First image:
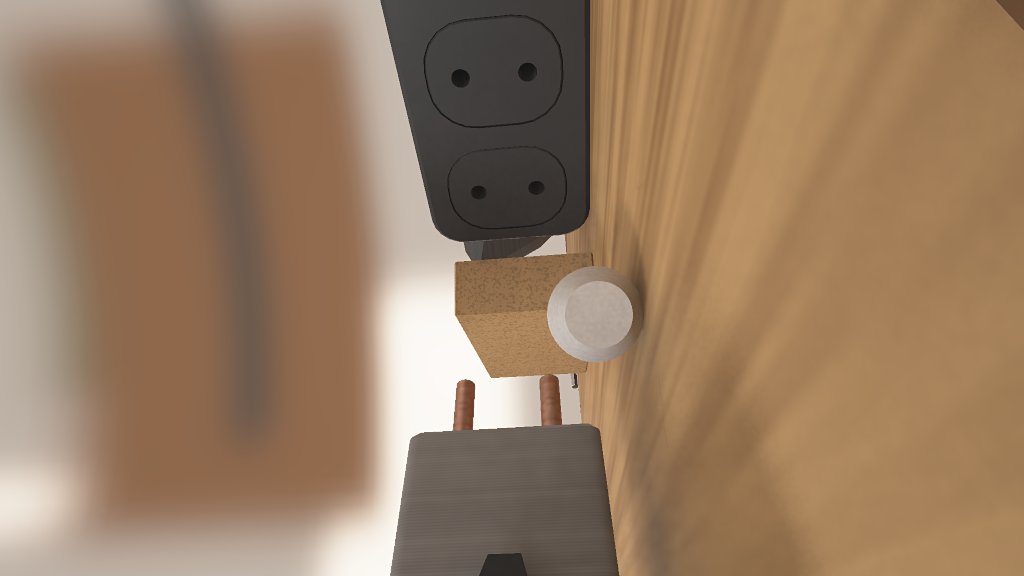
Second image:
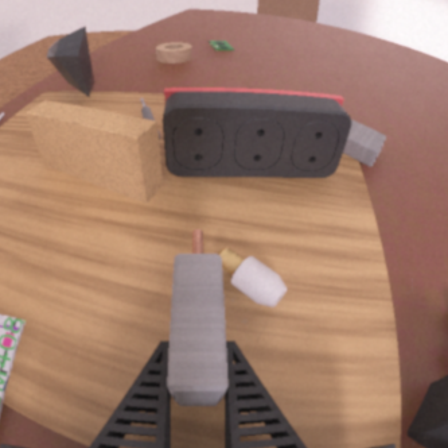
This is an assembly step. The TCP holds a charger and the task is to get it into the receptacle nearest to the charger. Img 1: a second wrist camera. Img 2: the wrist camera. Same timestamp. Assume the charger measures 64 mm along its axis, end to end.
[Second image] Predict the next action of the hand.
It's lined up and straight, so slide it straight in.
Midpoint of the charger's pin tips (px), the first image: (507, 381)
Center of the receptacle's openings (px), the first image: (507, 190)
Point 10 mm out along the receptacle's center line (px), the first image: (507, 208)
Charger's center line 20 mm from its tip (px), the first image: (506, 460)
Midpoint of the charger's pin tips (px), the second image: (197, 246)
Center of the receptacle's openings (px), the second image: (198, 145)
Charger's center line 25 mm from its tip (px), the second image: (197, 297)
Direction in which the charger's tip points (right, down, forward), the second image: [0.00, -0.69, 0.73]
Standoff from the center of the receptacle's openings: 78 mm
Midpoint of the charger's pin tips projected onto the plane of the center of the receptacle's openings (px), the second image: (197, 145)
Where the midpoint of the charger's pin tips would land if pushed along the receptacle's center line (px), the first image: (508, 190)
